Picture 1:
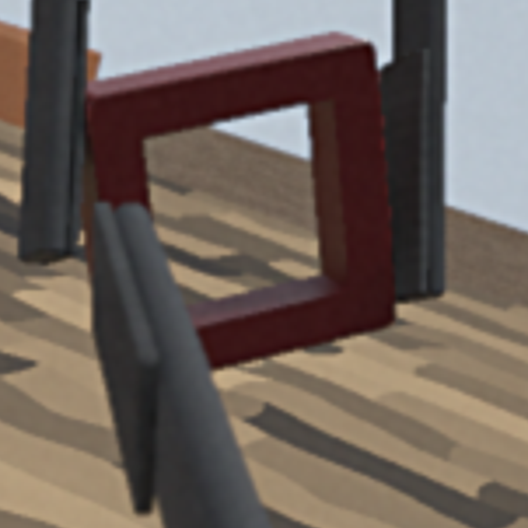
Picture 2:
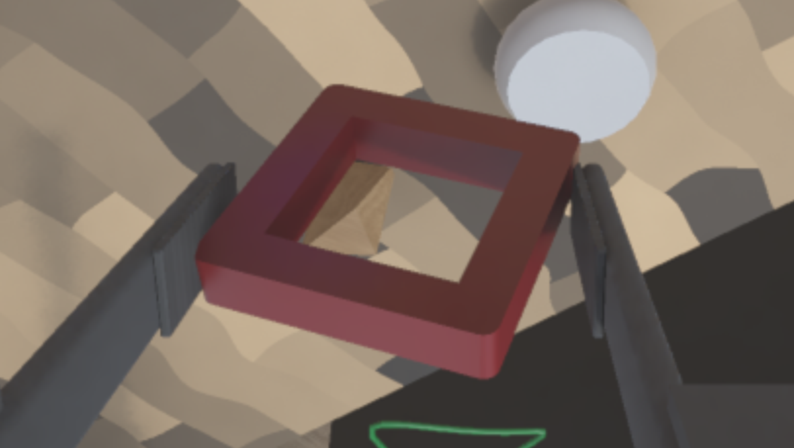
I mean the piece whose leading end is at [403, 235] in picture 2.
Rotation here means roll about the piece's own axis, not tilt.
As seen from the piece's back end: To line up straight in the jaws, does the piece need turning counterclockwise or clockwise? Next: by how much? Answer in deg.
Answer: 19° counterclockwise
